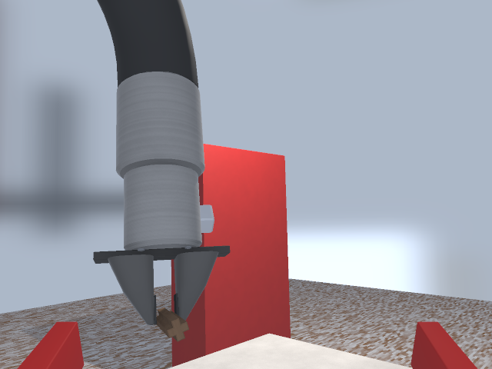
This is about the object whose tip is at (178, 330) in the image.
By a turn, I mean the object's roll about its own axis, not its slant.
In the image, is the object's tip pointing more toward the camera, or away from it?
toward

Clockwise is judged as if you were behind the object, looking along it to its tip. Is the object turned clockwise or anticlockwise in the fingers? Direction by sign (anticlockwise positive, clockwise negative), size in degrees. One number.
-17
